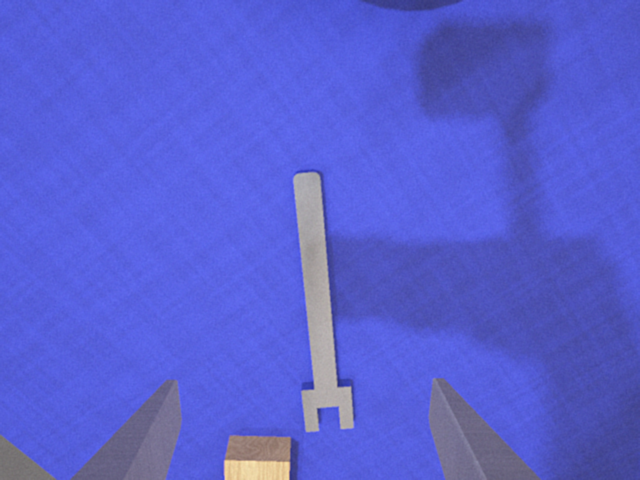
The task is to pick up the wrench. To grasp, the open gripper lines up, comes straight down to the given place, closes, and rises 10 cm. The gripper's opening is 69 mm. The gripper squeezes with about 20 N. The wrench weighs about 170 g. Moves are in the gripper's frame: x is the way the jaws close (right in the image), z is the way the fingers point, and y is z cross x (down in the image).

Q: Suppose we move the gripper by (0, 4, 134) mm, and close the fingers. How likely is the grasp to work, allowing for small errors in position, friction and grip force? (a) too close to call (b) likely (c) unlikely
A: a
